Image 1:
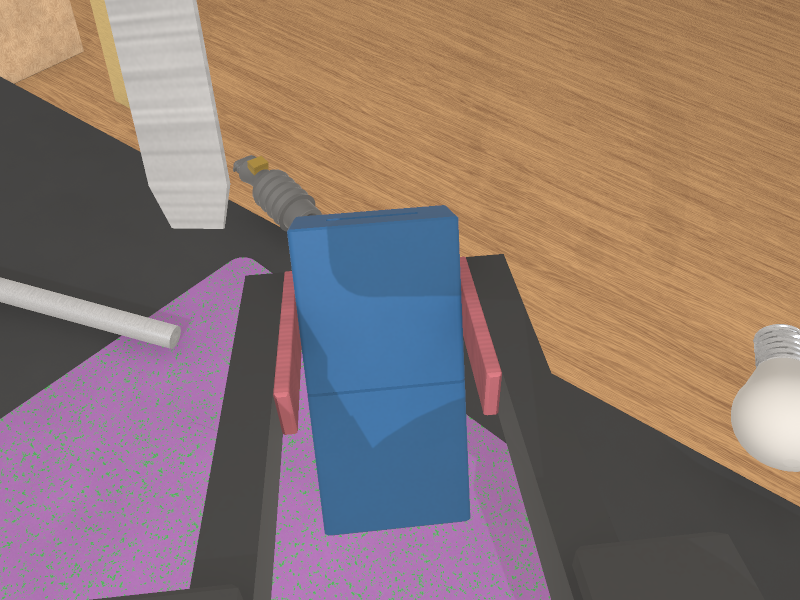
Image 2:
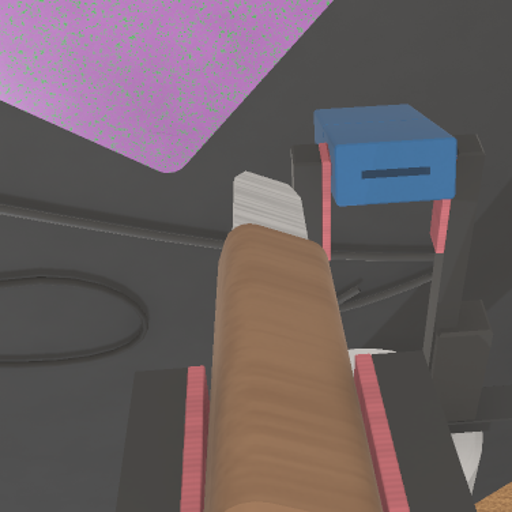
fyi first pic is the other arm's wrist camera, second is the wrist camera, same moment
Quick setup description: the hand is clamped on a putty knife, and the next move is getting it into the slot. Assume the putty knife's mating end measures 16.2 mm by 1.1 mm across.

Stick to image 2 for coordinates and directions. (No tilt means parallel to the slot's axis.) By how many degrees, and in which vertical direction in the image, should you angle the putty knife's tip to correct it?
6° down
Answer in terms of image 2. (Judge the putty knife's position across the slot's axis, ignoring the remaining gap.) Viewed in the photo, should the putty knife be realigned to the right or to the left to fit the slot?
Right
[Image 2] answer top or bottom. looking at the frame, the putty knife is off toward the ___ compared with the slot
bottom
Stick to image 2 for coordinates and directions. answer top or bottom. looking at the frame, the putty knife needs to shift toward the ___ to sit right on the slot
top
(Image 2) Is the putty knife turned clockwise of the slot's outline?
Yes.
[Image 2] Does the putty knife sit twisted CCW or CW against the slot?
It sits twisted 21° CW.
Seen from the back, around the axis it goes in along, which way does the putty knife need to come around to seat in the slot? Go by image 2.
Counterclockwise
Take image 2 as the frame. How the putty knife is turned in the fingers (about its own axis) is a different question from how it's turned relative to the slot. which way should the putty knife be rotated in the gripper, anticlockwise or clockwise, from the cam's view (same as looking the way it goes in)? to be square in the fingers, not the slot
anticlockwise
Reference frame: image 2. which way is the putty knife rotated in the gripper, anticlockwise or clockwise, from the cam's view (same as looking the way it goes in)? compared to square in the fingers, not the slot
clockwise
